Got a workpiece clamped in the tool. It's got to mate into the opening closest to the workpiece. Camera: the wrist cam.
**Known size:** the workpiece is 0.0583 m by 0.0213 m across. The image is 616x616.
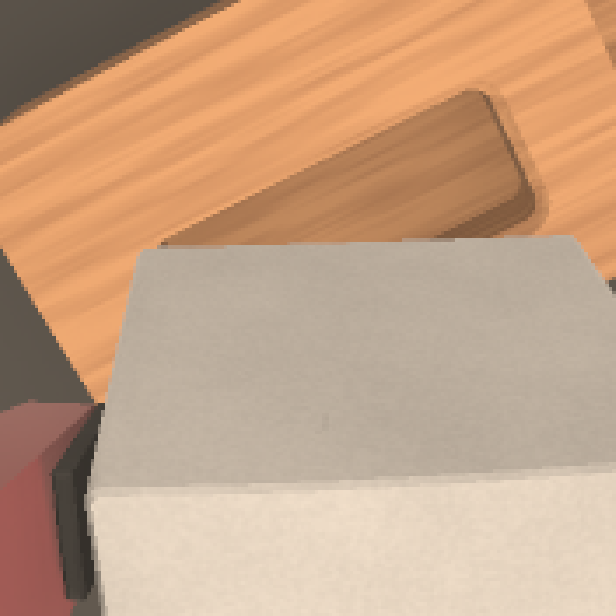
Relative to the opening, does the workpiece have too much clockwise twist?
Yes.
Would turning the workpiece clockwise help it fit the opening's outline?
No.
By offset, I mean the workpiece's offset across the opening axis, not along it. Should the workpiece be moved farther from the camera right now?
Yes
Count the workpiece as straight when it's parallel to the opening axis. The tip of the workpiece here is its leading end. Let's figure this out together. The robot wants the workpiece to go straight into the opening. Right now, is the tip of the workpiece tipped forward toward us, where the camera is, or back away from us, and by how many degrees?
Forward toward us, 4 degrees.
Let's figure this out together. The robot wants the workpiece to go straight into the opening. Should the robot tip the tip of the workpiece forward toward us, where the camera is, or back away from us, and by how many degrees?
Back away from us, 4 degrees.
